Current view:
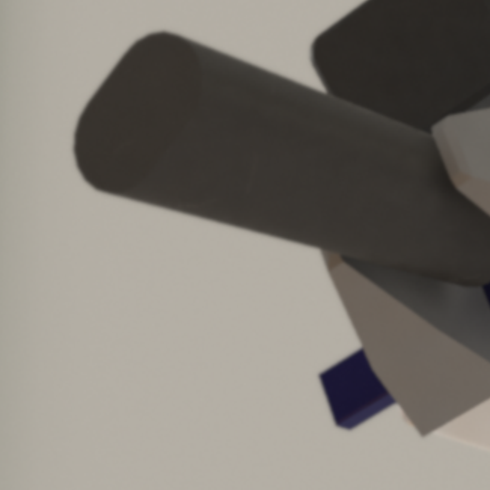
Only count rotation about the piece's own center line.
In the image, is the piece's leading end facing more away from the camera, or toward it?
toward
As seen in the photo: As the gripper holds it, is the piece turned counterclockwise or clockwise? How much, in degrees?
18° counterclockwise
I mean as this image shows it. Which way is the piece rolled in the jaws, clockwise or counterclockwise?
counterclockwise
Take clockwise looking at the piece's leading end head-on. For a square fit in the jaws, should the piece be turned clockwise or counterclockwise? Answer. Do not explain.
clockwise
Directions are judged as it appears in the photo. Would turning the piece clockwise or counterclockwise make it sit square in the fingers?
clockwise
